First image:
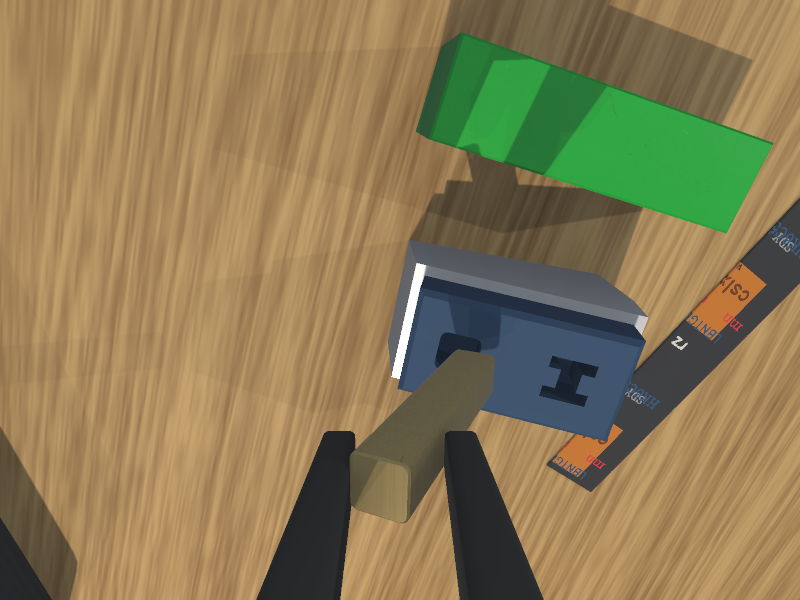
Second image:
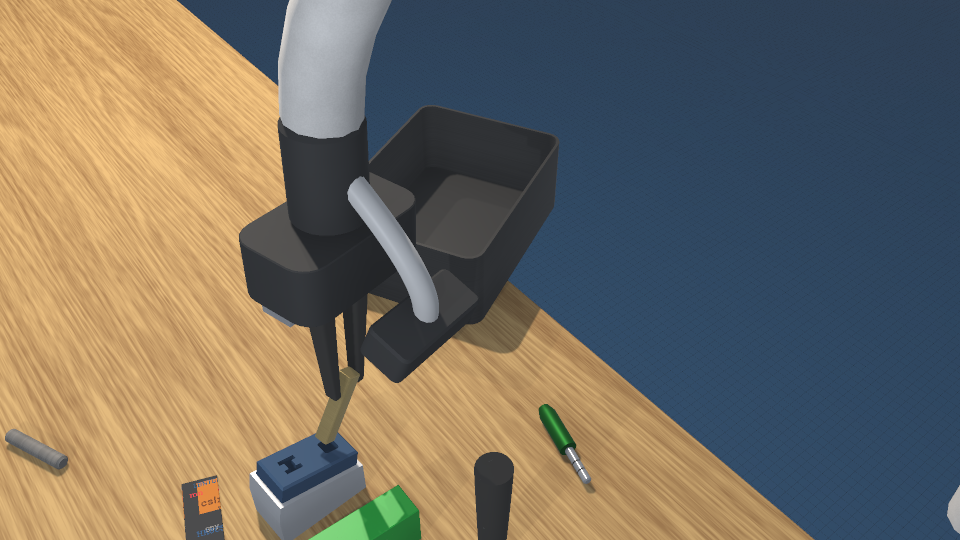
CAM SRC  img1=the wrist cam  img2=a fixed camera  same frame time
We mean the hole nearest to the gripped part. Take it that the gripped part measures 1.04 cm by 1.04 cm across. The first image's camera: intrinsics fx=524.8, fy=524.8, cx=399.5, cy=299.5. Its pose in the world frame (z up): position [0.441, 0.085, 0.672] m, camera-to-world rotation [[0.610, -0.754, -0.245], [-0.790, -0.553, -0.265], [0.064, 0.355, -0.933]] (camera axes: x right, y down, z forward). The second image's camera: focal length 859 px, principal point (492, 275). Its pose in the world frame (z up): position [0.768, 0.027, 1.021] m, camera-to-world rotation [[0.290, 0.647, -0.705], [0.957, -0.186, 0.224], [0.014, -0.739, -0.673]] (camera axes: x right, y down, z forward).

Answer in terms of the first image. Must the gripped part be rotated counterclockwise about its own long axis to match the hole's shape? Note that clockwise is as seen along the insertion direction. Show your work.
Across its tip, its midline runs from (452, 368) to (494, 375)
Matched to the hole, that would run from (453, 364) to (493, 379)
So it's rolled about 11° counterclockwise
=> No

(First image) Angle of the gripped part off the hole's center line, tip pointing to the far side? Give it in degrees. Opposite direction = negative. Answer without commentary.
+4
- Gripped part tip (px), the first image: (473, 371)
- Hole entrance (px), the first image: (457, 354)
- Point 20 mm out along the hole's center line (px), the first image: (454, 390)
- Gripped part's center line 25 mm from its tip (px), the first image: (439, 413)
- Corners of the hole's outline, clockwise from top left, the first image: (442, 330), (483, 340), (473, 377), (433, 367)
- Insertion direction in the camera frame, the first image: [0.14, -0.31, 0.94]
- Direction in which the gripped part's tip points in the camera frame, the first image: [0.40, -0.21, 0.89]
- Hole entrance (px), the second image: (328, 445)
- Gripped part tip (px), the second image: (324, 438)
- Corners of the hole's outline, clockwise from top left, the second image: (316, 444), (330, 437), (339, 447), (325, 454)
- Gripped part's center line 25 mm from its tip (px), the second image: (336, 407)
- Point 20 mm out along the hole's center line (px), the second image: (329, 423)
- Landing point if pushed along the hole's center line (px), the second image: (323, 449)
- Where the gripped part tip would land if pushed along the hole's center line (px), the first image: (473, 354)

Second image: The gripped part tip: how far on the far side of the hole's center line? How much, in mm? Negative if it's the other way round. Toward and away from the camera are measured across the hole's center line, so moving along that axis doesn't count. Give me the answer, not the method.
-3.3

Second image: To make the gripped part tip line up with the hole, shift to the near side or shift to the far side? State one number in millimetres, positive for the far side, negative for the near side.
+3.3
